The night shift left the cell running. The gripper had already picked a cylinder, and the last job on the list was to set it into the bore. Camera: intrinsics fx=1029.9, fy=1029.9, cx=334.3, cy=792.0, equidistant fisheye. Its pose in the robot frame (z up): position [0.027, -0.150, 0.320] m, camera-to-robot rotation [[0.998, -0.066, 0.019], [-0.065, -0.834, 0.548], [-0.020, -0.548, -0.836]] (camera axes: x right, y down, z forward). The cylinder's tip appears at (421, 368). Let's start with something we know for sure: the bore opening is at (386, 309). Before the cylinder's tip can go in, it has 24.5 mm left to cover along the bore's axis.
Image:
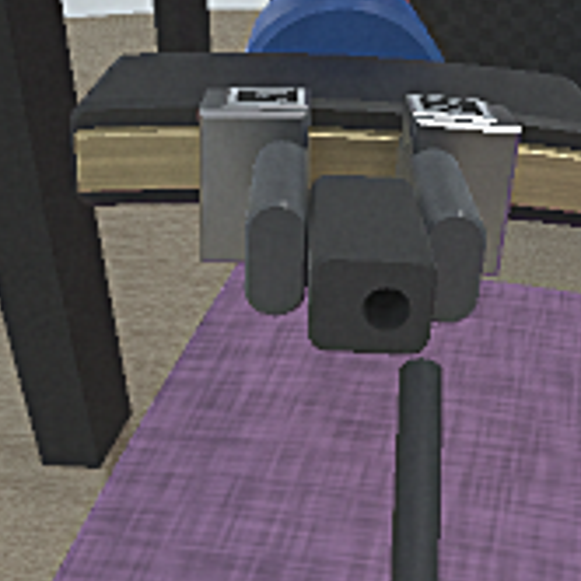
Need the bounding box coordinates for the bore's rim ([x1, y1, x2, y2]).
[362, 287, 411, 330]
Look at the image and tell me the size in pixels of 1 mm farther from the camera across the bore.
5.9
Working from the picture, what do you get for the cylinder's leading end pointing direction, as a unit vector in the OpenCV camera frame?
[0.06, -0.95, 0.30]
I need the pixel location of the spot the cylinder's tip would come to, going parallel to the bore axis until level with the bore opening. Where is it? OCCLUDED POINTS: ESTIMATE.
(406, 292)
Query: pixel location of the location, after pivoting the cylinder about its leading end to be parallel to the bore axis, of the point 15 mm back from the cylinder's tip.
(432, 428)
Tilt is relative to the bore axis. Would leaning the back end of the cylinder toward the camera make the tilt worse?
No
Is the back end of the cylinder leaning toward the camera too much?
No
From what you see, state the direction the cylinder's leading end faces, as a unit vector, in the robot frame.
[0.13, 0.95, 0.27]
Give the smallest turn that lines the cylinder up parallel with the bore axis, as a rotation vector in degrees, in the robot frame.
[-20, 1, 5]
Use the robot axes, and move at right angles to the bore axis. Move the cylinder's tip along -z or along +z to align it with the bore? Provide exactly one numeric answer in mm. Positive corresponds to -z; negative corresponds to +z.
+2.9
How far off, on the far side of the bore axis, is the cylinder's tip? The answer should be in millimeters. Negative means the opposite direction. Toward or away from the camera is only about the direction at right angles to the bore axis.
-2.4
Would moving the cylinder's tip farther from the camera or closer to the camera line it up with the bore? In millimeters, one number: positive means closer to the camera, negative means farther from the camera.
-2.4
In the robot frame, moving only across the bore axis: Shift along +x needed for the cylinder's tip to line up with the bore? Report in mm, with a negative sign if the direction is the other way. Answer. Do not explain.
-2.9
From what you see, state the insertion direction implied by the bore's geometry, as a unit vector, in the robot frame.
[0.04, 1.00, -0.08]
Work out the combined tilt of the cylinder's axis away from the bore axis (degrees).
21
